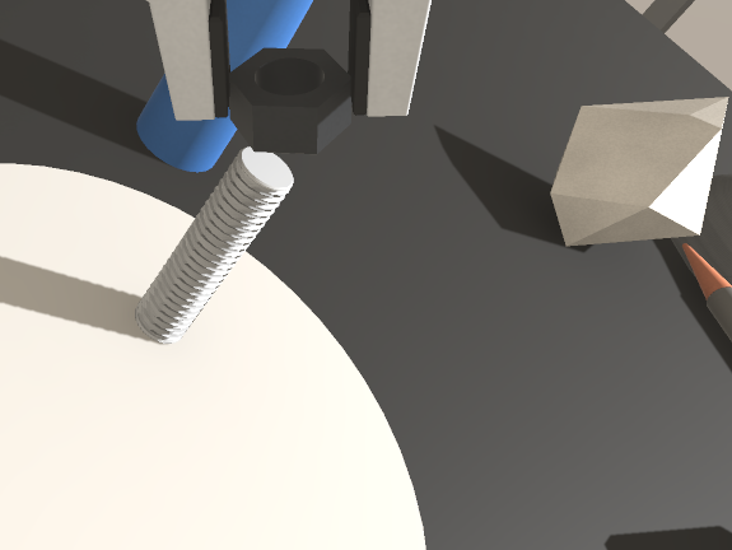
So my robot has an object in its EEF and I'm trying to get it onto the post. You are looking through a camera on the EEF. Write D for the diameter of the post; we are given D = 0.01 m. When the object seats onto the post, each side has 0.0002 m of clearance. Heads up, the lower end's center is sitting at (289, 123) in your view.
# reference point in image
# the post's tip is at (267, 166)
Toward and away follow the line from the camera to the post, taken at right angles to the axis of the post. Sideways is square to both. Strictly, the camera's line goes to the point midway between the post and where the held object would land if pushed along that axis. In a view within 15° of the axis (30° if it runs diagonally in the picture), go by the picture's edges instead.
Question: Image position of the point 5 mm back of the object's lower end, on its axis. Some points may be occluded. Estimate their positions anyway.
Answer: (289, 95)
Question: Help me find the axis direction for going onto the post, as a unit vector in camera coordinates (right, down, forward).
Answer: [-0.45, 0.72, 0.52]
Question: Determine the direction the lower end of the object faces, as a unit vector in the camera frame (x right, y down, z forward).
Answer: [0.07, 0.81, 0.58]
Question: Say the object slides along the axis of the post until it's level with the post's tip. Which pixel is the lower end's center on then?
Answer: (267, 154)
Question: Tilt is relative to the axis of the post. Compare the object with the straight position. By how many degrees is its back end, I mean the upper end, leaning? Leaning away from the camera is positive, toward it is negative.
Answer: -14°
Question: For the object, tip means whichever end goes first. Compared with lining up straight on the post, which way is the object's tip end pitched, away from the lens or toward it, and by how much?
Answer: Away from the lens, 14°
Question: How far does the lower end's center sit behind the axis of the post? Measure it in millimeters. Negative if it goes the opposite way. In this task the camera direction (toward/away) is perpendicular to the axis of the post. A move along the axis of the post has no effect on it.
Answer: 3
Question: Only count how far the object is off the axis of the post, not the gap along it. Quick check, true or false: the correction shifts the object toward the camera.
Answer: True
